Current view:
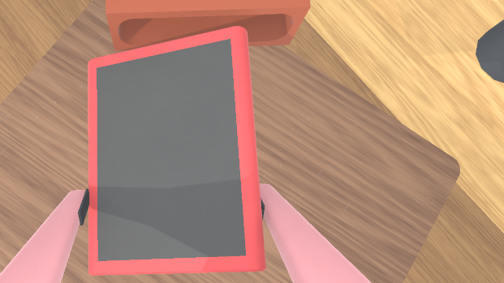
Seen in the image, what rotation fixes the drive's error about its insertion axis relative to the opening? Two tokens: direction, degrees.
clockwise 17
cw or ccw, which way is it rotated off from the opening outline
ccw
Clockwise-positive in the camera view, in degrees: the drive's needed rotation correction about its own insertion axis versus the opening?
17°
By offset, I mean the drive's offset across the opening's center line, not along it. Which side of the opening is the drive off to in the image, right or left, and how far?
Left, 16 mm
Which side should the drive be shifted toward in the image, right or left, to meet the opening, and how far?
Right, 16 mm
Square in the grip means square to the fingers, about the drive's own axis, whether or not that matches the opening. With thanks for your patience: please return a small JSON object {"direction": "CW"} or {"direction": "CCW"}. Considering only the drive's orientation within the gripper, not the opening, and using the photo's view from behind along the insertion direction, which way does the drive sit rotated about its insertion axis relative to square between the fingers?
{"direction": "CCW"}
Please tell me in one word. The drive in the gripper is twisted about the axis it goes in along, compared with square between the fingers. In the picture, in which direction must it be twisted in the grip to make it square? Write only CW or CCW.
CW
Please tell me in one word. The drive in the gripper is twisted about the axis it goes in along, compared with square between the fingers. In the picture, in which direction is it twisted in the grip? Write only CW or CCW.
CCW
